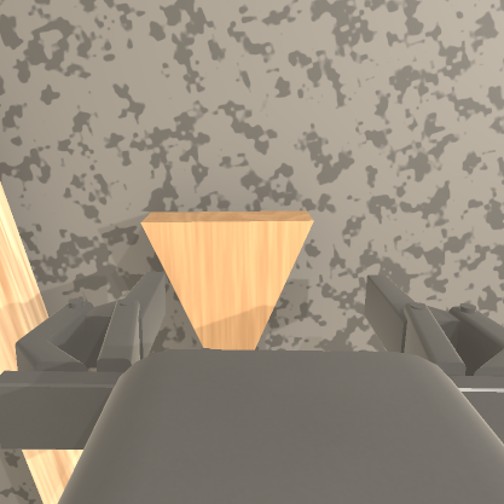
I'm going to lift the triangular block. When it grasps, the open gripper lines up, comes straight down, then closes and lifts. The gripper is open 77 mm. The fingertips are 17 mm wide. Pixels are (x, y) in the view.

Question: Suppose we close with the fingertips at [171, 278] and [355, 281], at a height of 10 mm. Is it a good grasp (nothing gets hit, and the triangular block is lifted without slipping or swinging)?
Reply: No.
